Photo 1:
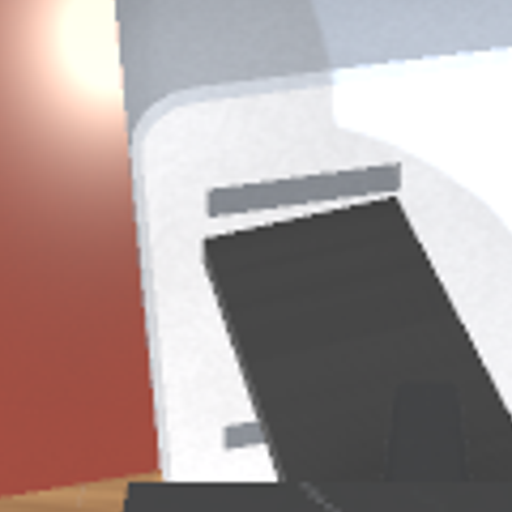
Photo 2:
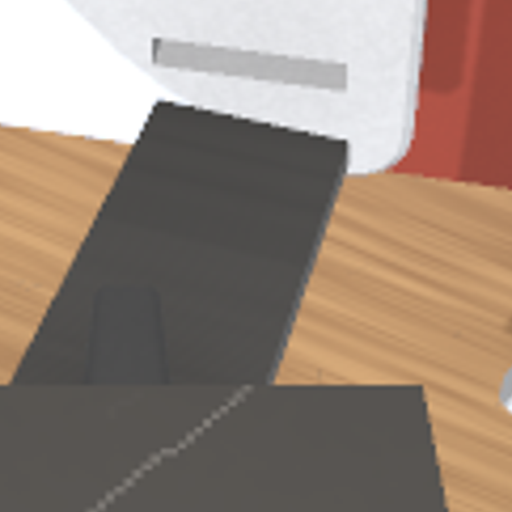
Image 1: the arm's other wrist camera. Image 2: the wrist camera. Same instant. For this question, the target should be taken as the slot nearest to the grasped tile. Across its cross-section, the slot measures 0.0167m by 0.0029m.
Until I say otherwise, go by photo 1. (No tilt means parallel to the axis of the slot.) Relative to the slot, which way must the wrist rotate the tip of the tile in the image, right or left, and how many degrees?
Right, 7 degrees

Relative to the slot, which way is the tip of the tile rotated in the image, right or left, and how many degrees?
Left, 7 degrees

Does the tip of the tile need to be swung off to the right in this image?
Yes.

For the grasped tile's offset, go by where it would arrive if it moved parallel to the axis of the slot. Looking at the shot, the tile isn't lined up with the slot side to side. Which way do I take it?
Right

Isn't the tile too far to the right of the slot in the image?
No

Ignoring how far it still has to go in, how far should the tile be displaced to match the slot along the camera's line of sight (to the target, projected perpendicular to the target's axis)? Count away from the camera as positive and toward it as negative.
+1.7 mm

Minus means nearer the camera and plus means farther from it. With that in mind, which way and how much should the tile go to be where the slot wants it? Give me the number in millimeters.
+1.7 mm

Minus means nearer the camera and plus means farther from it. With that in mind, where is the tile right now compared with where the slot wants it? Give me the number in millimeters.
-1.7 mm
